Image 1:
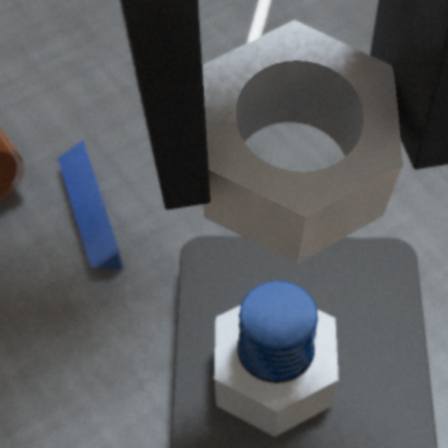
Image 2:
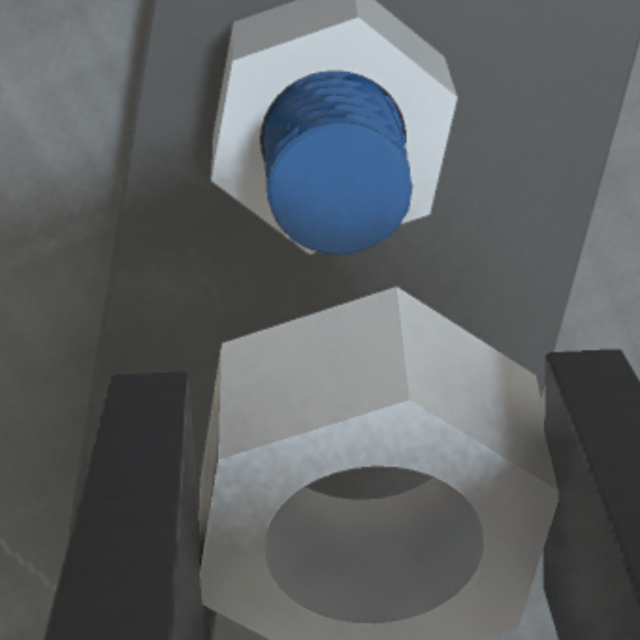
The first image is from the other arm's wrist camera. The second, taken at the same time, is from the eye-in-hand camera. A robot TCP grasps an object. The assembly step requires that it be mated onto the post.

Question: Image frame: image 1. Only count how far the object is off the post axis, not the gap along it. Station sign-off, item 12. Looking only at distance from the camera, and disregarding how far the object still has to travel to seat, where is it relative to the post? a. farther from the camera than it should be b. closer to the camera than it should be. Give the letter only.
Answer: b

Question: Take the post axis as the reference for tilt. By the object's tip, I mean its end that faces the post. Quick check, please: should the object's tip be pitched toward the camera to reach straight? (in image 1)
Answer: Yes

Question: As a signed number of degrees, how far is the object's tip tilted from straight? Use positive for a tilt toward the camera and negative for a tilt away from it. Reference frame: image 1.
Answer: -9.2°

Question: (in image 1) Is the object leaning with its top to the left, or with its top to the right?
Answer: Top to the right

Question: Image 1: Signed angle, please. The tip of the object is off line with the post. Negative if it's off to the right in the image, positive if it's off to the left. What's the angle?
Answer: 1.9°
